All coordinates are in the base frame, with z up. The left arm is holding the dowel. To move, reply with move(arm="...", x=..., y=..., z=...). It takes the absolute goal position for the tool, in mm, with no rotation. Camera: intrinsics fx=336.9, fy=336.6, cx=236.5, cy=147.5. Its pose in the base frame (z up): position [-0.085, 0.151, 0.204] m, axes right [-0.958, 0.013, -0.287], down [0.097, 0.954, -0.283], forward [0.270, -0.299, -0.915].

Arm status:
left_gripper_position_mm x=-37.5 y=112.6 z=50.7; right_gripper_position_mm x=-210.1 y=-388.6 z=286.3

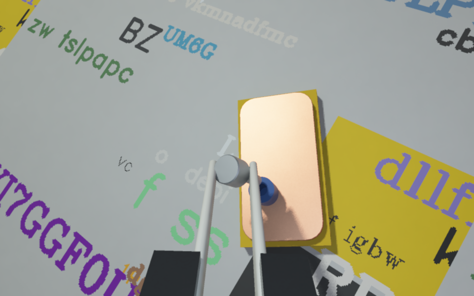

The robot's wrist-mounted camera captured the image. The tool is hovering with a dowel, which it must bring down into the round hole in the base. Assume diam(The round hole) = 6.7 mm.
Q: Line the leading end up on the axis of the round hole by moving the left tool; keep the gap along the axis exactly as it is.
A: move(arm="left", x=-38.5, y=116.6, z=50.7)
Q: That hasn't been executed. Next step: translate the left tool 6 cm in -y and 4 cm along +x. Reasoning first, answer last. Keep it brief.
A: Now at x=-37.5 y=112.6 z=50.7
Move by x=40.0 y=-60.0 z=0.0
x: -37.5 + 40.0 = 2.5
y: 112.6 - 60.0 = 52.6
z: 50.7 + 0.0 = 50.7
Final answer: move(arm="left", x=2.5, y=52.6, z=50.7)
